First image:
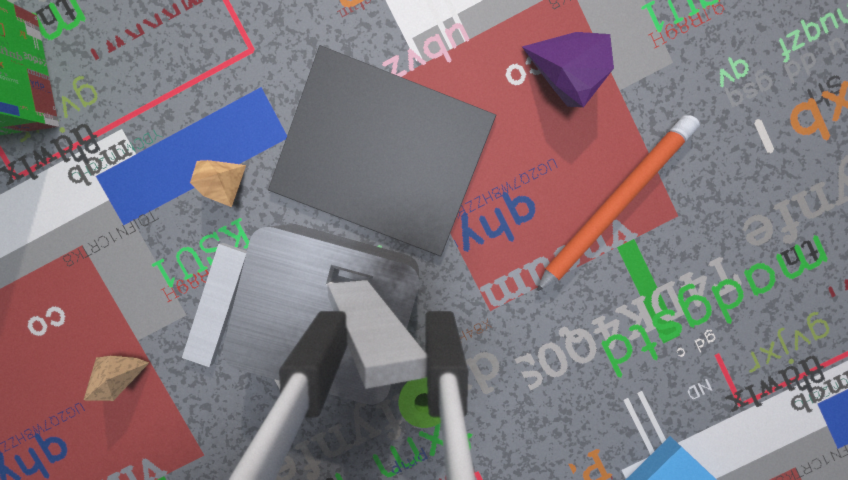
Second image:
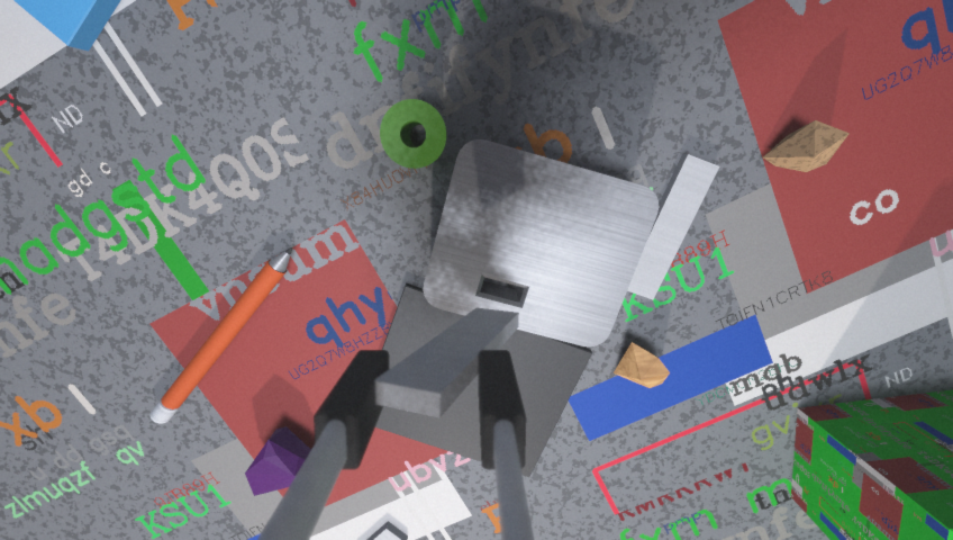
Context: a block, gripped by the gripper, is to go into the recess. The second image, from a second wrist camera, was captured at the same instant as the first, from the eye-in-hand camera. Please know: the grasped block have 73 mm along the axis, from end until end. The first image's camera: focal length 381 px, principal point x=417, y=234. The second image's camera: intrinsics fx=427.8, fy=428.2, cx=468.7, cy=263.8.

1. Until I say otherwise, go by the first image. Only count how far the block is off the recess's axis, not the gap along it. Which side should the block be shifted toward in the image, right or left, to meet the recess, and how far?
Left, 4.0 mm
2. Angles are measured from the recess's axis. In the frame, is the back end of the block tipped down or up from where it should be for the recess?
down
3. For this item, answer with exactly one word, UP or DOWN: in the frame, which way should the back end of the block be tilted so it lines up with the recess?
UP
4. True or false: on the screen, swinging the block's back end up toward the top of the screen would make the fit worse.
False
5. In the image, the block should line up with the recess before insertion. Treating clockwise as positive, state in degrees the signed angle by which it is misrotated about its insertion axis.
-15.6°
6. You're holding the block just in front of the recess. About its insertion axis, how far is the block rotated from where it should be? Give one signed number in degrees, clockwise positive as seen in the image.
-15.6°
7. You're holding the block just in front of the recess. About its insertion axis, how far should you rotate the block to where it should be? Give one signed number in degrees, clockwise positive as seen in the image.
+15.6°
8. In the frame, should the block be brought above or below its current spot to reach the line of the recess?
Below
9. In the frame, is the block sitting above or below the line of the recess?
Above
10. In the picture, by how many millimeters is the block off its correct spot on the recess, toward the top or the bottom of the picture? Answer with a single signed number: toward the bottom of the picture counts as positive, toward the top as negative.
-1.6 mm
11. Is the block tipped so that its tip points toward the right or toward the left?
Its tip points toward the left.
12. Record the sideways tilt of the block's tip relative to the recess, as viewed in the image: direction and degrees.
Left, 20.4°
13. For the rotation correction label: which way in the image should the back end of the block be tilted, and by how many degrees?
Left, 20.4°
